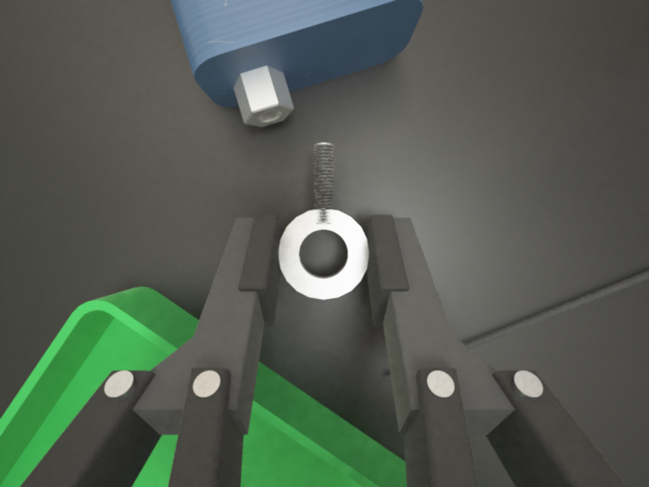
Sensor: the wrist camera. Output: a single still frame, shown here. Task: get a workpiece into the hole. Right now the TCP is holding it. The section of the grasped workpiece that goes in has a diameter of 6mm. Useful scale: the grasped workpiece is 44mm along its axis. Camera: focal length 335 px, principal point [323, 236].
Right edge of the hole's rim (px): [280, 113]
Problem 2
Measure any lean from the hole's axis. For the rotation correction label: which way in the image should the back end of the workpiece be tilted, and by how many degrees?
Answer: Right, 17°
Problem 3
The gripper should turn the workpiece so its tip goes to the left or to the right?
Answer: So the tip goes to the left.
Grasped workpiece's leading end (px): [323, 145]
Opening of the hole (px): [269, 116]
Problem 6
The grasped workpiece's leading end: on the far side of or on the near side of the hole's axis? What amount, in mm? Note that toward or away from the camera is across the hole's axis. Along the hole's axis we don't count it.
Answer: Far side, 0.2 mm
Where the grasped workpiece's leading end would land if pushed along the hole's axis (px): [311, 104]
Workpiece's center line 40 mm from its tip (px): [323, 285]
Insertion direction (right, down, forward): [-0.29, -0.96, -0.02]
